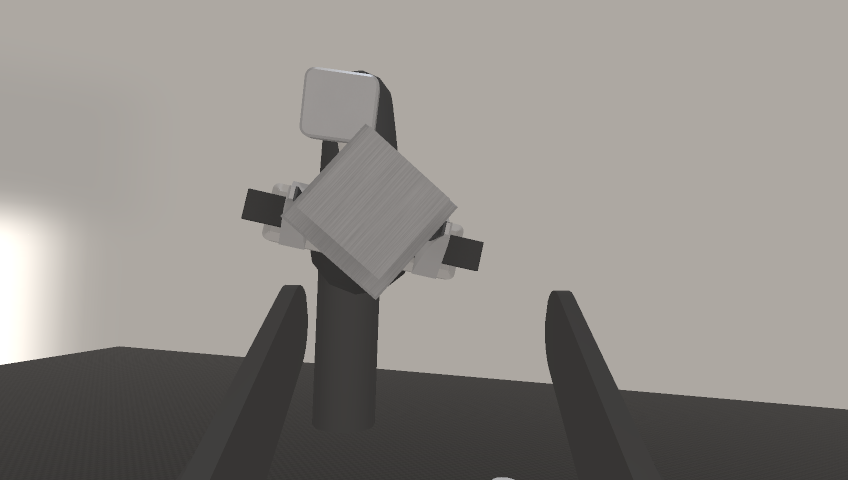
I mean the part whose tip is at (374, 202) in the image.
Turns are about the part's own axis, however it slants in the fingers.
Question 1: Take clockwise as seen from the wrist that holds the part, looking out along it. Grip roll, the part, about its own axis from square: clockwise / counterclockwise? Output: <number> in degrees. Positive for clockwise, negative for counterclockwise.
-29.0
